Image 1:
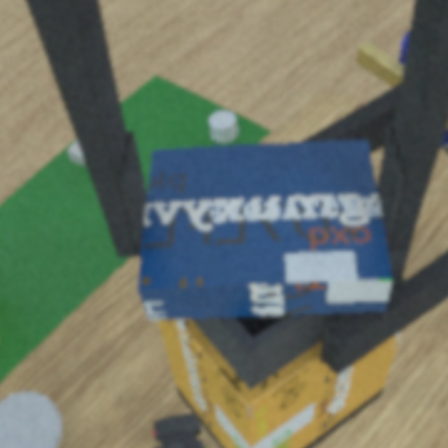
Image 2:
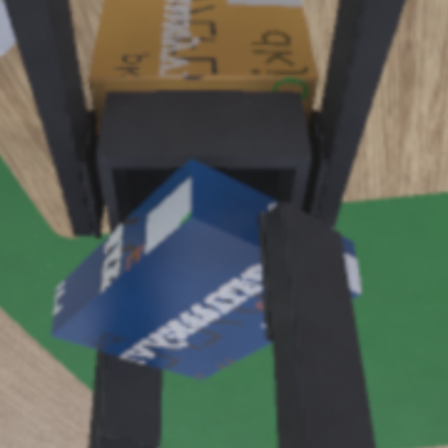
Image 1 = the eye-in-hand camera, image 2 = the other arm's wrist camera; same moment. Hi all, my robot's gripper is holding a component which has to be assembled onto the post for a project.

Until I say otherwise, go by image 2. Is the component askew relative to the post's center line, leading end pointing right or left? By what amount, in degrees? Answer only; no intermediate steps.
0°
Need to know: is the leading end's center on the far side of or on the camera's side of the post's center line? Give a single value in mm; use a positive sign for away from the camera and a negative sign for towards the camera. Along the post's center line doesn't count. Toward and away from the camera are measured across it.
5.4
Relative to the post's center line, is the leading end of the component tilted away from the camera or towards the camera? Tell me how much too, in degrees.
Towards, 2°
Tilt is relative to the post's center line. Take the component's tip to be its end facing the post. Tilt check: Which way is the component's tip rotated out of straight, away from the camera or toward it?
The tip is rotated 2° toward the camera.
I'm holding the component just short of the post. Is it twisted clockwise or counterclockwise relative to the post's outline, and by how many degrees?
Clockwise, 36 degrees.
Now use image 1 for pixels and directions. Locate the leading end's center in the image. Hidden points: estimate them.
(264, 242)
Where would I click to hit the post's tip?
(283, 242)
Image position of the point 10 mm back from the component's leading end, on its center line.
(262, 217)
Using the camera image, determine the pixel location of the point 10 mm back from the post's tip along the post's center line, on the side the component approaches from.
(284, 217)
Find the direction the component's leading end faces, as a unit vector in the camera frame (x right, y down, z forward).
[0.06, 0.51, 0.86]
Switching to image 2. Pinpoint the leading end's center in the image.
(197, 263)
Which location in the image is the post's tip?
(203, 240)
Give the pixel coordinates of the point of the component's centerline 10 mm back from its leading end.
(196, 300)
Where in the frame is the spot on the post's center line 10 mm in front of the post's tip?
(203, 276)
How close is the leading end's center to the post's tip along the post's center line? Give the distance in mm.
2.7 mm
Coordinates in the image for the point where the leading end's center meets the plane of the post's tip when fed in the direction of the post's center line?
(197, 254)
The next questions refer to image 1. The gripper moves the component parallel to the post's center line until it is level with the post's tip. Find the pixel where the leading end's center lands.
(264, 248)
